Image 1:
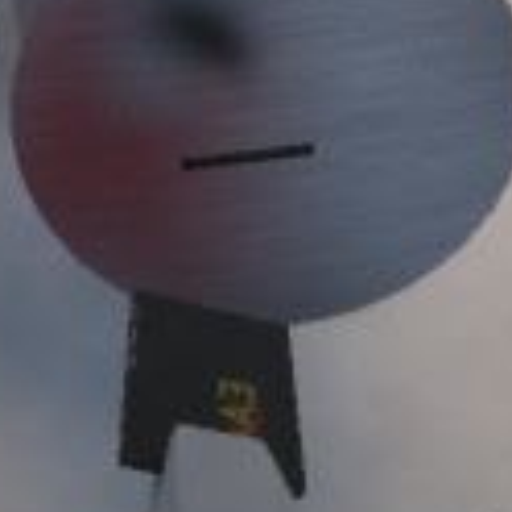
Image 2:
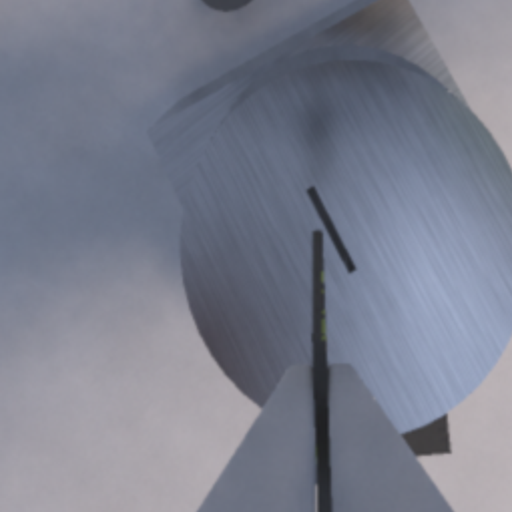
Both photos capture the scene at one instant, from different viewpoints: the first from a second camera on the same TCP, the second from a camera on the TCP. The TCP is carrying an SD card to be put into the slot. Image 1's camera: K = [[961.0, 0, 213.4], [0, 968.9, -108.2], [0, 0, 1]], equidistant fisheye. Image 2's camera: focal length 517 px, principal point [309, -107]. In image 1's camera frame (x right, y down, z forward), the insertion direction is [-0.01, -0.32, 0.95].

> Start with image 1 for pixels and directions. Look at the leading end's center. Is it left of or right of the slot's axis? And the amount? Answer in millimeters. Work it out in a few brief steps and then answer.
Leading end at [210, 311], slot at [247, 157]
Gap along the axis ≈ 40.0 mm
Pushed straight in, it lands at [208, 162]
Its miss has a component of 39.3 px left
Scale that way ≈ 5.46 px/mm
Offset = 39.3 / 5.46 = 7.2 mm
Answer: Left, 7.2 mm

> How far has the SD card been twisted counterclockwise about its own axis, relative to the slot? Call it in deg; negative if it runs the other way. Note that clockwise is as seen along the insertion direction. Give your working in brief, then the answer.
Across its leading end, its midline runs from [133, 292] to [285, 328]
Matched to the slot, that would run from [131, 319] to [291, 302]
So it's rolled about 27° clockwise
Answer: -27
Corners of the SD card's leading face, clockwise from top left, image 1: [135, 287], [288, 324], [283, 333], [131, 297]
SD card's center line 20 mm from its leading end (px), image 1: [212, 411]
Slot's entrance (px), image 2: [331, 229]
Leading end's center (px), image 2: [319, 294]
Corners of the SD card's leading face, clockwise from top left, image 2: [312, 230], [322, 229], [327, 361], [317, 361]
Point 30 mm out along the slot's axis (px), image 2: [335, 297]
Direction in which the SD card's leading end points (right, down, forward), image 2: [0.01, 0.14, 0.99]
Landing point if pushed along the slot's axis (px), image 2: [318, 204]
